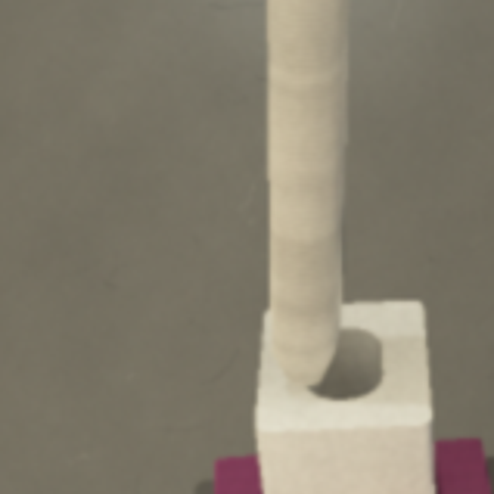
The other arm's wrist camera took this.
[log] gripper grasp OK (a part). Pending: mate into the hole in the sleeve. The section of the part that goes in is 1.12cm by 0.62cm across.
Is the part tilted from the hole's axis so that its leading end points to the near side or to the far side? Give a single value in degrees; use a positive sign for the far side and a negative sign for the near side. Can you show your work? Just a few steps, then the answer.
If it were straight, the part would be seen about 55° from end-on
It's seen about 52° from end-on
Its rear end leans 55 - 52 = 3° to the near side, so its leading end points to the far side
=> 3

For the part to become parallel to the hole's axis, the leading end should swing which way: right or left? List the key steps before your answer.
Leading end at [306, 365]
30 mm back along its center line: [308, 95]
If it were straight, that would be at [280, 88]
The difference has a component of 26.9 px right
At about 11.34 px/mm, that's 26.9 / 11.34 = 2.4 mm
Its rear end leans asin(2.4 / 30) = 5° that way, so its leading end points left
=> Right
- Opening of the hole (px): [343, 362]
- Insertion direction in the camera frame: [0.09, 0.83, 0.55]
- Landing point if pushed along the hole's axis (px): [306, 368]
